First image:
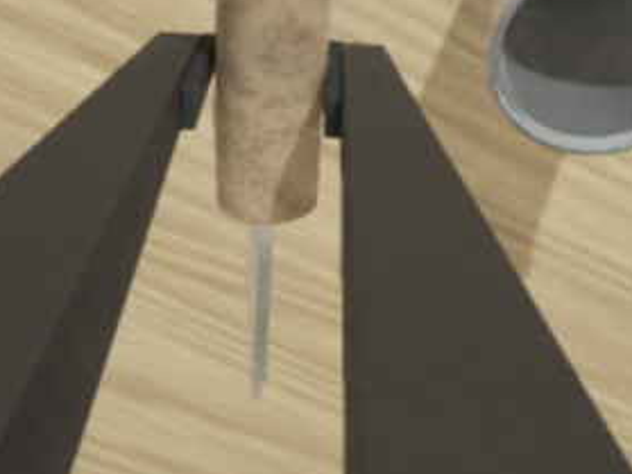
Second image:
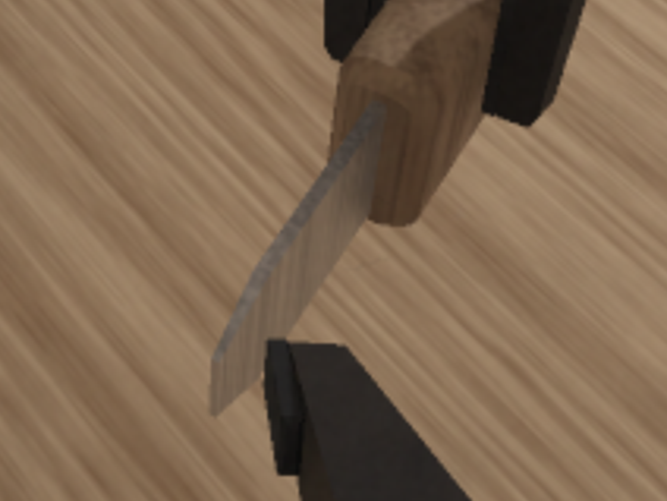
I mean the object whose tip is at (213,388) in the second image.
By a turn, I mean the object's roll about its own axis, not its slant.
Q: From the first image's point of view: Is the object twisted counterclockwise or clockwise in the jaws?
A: Counterclockwise
